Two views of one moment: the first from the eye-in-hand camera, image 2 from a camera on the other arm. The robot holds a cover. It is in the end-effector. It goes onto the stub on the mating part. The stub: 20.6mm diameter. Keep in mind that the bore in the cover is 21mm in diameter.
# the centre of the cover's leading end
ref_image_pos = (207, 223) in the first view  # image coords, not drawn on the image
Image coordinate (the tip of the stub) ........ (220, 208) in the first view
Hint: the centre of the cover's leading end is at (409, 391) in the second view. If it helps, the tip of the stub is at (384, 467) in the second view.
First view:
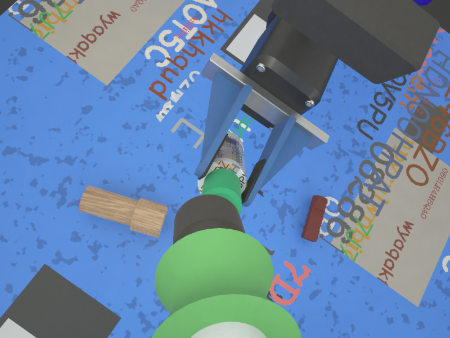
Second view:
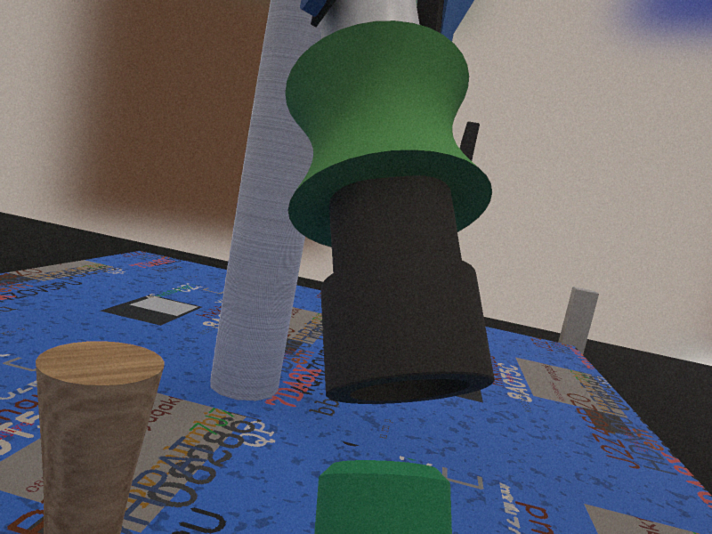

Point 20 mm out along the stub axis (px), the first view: (218, 231)
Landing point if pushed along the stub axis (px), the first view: (209, 209)
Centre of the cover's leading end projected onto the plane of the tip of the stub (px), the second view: (409, 470)
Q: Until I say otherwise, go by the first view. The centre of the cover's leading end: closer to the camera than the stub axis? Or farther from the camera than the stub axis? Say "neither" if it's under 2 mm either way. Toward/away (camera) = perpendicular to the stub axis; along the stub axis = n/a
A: neither
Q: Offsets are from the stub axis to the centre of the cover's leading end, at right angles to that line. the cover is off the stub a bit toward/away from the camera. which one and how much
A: away, 1.0 mm
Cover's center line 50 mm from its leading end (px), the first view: (219, 310)
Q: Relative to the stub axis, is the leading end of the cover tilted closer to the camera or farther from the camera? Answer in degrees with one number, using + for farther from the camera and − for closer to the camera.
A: 1
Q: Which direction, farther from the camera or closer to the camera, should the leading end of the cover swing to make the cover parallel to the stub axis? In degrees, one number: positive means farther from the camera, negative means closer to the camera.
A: -1
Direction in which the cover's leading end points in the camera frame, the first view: [-0.12, -0.37, 0.92]
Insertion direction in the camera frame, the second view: [-0.05, 0.89, -0.45]
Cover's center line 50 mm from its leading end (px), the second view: (383, 153)
